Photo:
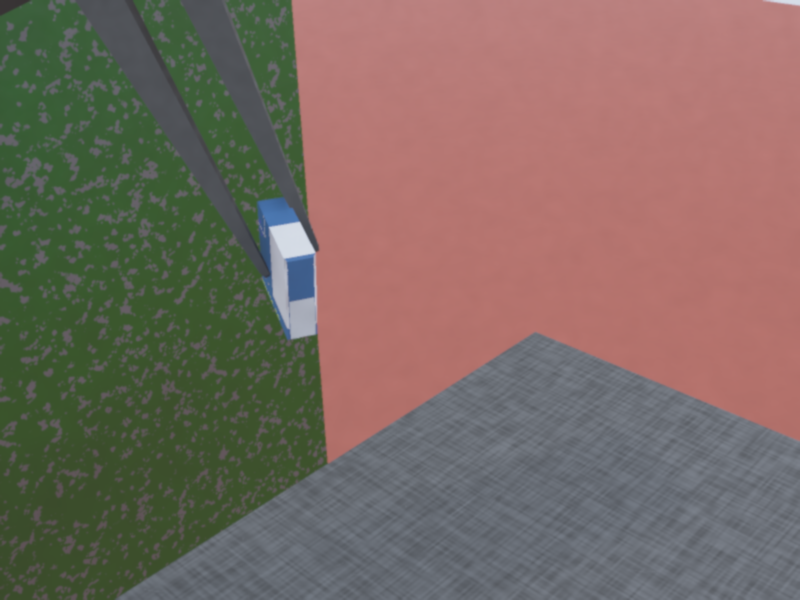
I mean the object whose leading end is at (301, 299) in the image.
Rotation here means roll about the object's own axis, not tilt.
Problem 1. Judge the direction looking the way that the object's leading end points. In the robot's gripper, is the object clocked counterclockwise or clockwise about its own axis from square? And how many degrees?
counterclockwise, 22.1°

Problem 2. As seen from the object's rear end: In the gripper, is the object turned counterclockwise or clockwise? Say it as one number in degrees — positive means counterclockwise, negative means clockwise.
22.1
